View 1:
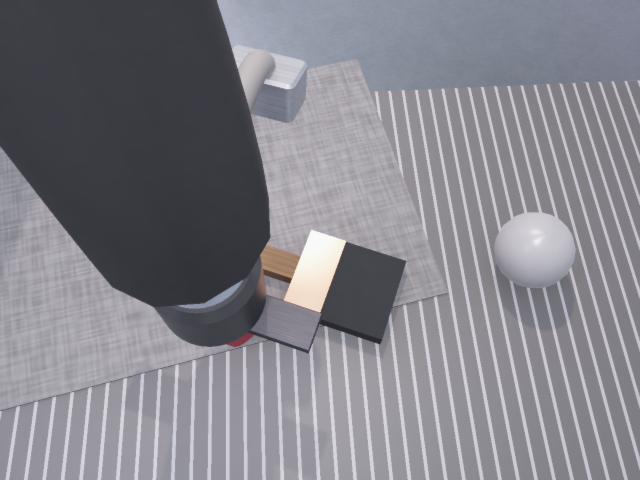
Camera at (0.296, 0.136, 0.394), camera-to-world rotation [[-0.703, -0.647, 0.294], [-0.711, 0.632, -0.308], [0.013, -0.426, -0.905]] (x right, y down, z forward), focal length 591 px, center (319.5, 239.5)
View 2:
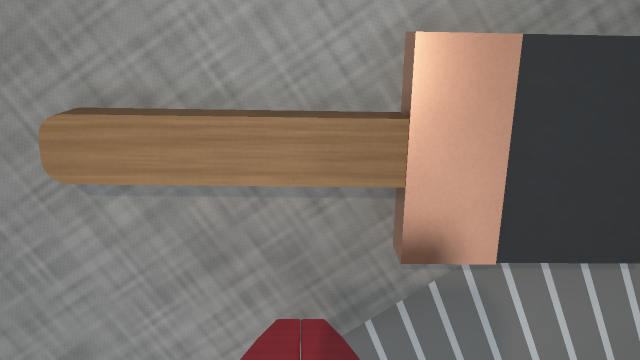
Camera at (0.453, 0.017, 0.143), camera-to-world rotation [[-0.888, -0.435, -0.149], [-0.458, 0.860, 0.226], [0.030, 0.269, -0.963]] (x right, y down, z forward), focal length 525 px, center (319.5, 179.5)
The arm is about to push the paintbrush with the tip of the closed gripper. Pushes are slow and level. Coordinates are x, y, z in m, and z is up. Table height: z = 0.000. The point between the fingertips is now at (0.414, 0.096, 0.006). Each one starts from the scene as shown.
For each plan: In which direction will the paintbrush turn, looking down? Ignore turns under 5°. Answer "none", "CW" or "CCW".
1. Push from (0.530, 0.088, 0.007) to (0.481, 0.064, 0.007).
none
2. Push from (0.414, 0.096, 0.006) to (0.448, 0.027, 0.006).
CW
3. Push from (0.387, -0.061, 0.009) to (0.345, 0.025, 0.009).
CW
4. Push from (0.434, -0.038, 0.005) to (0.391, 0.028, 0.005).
CW
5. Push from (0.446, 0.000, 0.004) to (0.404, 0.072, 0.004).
CCW
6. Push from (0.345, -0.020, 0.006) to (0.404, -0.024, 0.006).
CCW
